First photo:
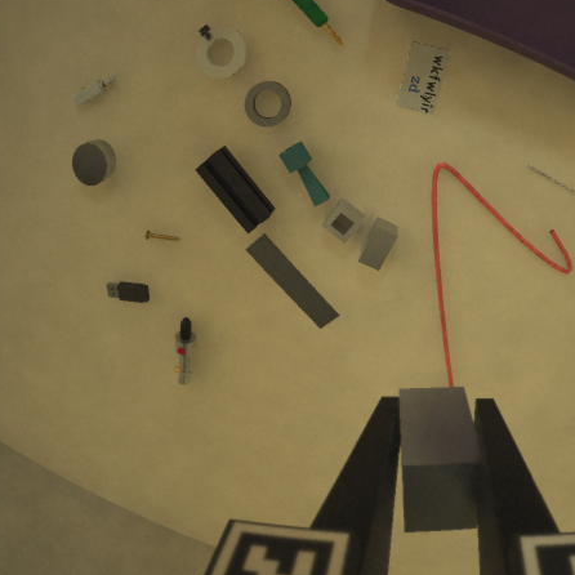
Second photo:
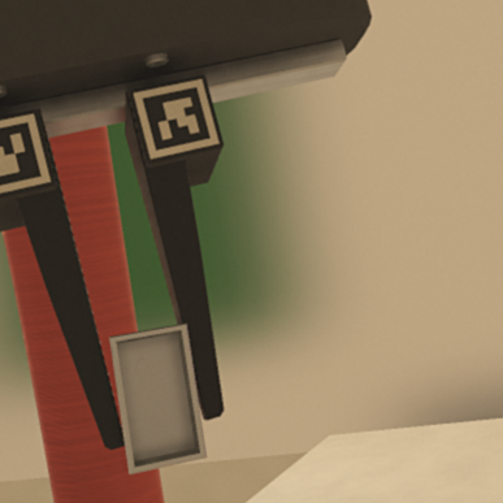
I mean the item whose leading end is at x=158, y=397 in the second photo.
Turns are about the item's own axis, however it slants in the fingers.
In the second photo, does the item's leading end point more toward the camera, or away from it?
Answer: toward
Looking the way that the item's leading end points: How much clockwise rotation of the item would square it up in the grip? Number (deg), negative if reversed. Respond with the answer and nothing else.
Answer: 6
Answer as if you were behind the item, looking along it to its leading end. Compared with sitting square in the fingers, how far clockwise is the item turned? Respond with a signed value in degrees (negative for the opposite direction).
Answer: -6
